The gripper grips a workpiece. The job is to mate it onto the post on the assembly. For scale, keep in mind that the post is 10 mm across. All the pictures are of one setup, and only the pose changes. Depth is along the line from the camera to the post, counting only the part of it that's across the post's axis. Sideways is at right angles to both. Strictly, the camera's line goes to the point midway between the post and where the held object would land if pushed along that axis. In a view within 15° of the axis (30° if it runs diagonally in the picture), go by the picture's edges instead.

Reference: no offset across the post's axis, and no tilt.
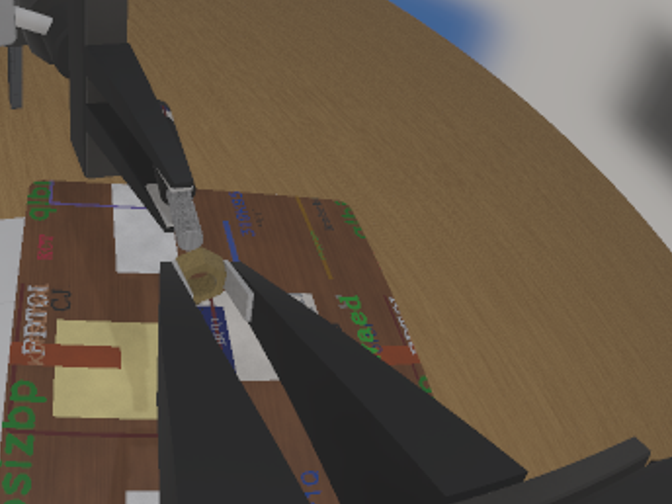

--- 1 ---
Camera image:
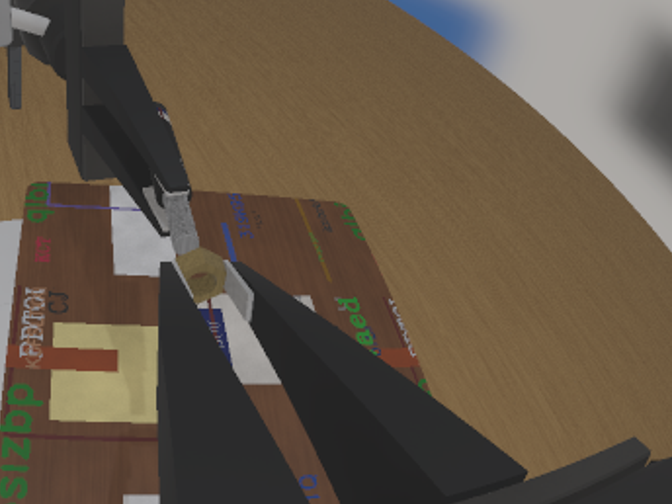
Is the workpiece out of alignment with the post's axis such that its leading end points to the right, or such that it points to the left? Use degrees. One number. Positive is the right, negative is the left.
-1.2
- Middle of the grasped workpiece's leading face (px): [196, 267]

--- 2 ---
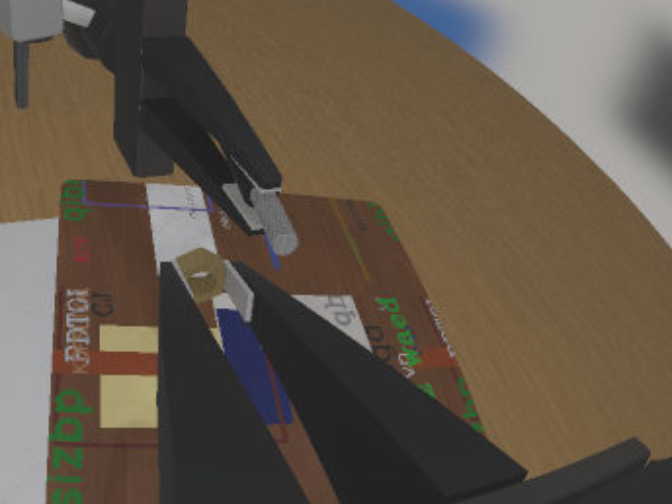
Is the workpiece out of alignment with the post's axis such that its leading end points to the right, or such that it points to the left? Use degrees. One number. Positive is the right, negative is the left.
0.0
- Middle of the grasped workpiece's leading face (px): [196, 267]

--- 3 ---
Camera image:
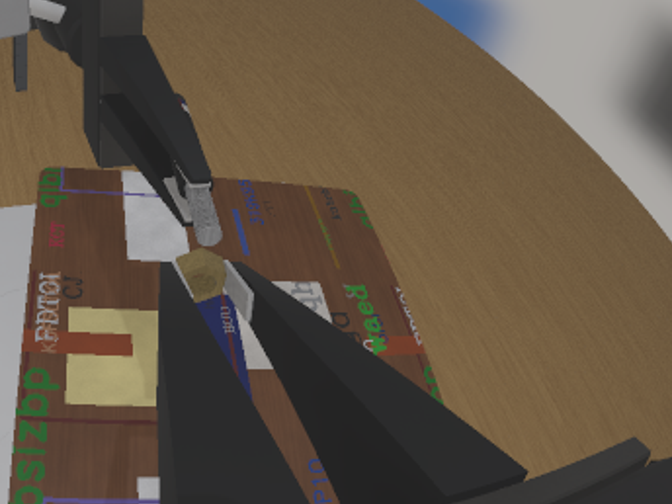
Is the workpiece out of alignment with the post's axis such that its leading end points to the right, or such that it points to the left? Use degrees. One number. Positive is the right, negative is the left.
1.1
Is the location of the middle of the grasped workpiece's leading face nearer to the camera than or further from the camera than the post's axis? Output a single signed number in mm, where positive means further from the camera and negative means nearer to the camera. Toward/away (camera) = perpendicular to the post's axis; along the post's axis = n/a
-4
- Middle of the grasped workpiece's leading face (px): [197, 266]

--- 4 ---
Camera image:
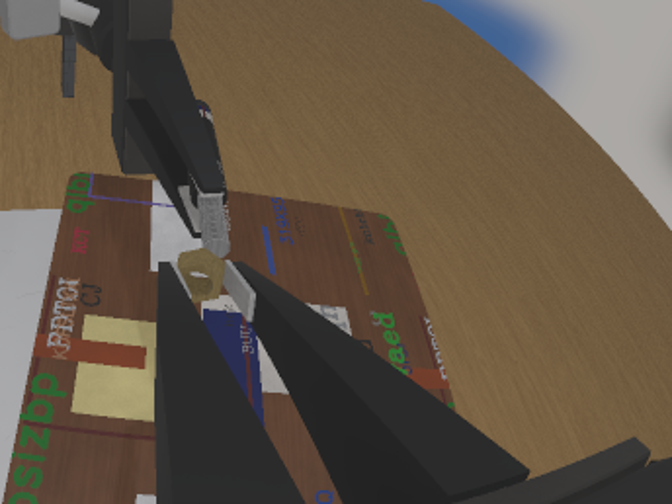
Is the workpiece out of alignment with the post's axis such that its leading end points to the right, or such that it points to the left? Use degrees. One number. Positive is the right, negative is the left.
11.6
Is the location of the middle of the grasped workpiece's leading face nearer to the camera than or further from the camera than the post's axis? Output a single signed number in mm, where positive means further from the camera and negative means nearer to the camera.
1
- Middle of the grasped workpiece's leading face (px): [201, 266]

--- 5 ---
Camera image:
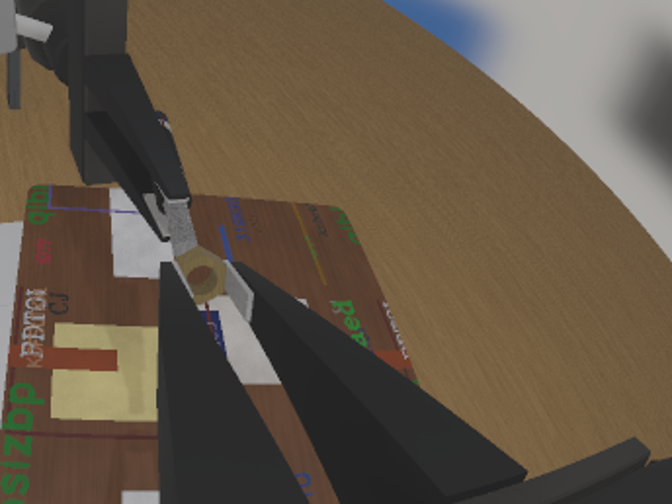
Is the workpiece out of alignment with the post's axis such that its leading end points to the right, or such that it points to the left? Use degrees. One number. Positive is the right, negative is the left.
-5.8
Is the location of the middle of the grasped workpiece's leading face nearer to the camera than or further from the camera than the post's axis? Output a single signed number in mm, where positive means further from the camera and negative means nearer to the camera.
-6
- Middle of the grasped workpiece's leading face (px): [196, 270]

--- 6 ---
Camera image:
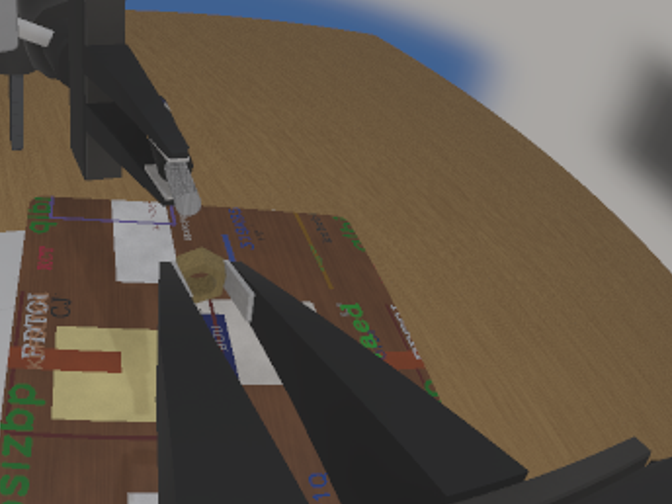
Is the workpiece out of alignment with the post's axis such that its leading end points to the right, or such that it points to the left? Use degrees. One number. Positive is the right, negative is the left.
6.7
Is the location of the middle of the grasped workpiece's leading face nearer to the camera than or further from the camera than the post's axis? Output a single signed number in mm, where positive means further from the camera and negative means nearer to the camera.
10
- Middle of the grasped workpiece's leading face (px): [198, 266]

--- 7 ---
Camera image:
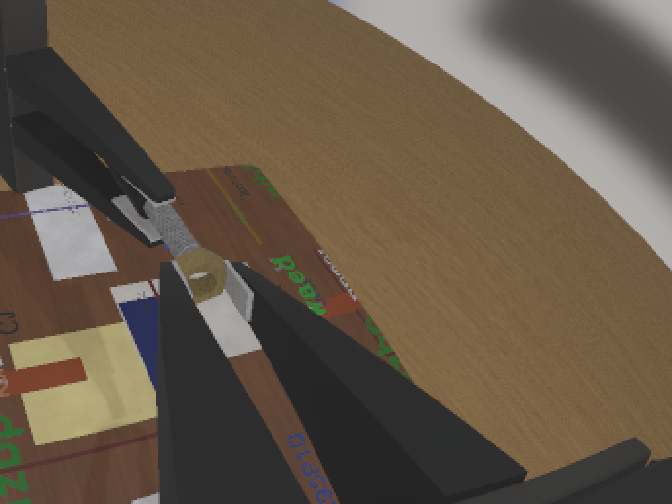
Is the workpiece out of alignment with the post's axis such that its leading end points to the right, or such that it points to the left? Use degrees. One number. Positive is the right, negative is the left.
13.7
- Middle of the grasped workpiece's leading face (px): [196, 267]
